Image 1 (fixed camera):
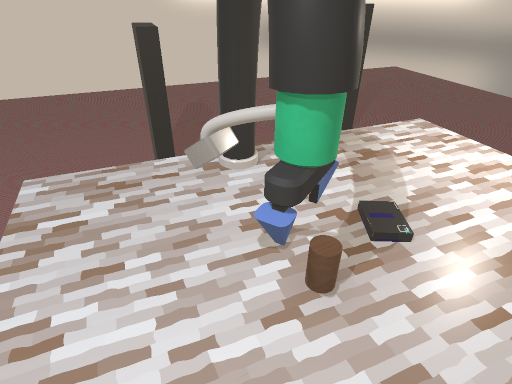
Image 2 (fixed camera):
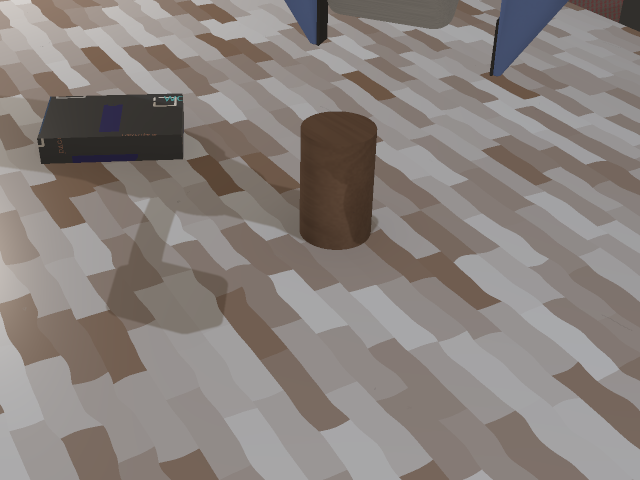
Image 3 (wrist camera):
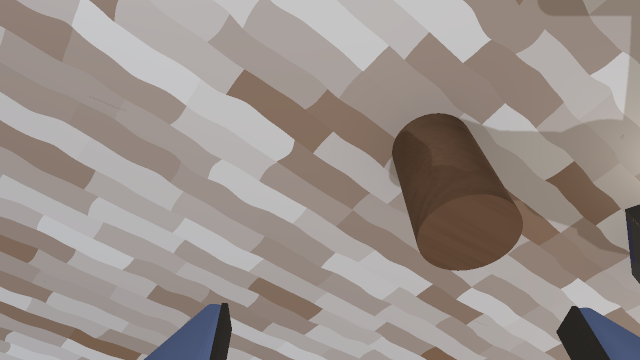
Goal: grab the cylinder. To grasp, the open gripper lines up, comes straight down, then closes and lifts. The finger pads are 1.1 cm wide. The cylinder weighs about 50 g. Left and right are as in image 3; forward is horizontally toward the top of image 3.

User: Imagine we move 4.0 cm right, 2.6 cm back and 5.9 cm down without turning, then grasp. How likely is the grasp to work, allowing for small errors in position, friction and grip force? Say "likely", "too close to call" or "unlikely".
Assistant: likely

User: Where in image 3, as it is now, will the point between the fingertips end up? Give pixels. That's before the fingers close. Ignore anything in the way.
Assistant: [466, 228]

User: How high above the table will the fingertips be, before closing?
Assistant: 6.1 cm
